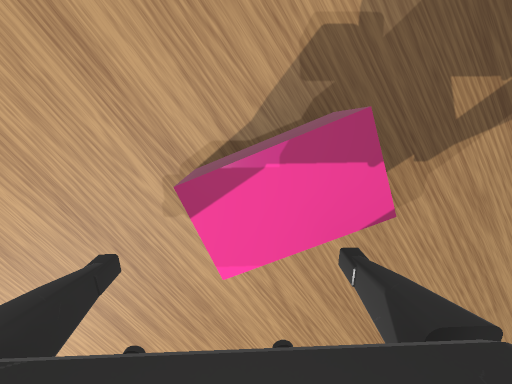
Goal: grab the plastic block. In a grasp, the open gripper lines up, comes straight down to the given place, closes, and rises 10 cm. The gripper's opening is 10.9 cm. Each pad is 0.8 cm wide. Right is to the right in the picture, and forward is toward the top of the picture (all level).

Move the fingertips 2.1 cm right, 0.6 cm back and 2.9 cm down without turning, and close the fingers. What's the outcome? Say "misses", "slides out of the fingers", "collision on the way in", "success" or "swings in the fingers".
slides out of the fingers

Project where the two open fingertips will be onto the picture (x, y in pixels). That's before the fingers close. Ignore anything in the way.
(181, 243) and (352, 239)

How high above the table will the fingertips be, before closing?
1.9 cm

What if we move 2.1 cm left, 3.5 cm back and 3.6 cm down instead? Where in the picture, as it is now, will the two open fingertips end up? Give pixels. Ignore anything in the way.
(126, 276) and (283, 272)
